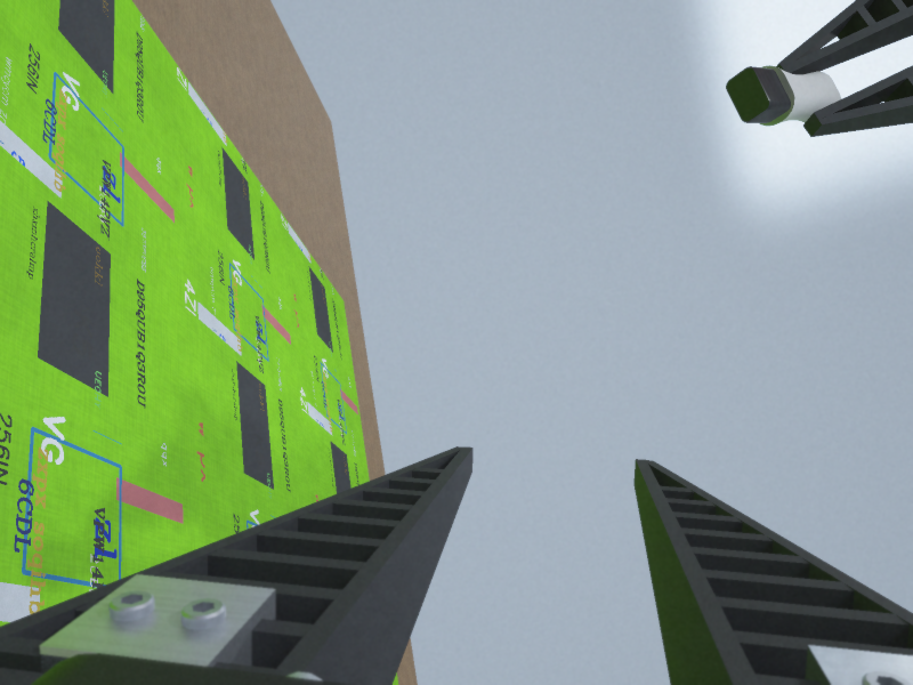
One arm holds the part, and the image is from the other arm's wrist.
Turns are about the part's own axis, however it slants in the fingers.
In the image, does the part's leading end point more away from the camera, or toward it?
toward
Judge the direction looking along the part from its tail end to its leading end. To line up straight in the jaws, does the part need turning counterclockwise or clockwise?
clockwise
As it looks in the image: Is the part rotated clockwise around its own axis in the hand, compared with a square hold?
yes
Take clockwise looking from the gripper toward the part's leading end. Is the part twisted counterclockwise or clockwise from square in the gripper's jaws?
counterclockwise
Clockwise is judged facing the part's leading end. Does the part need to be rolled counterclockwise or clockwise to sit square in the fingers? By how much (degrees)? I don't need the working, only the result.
counterclockwise, 7 degrees
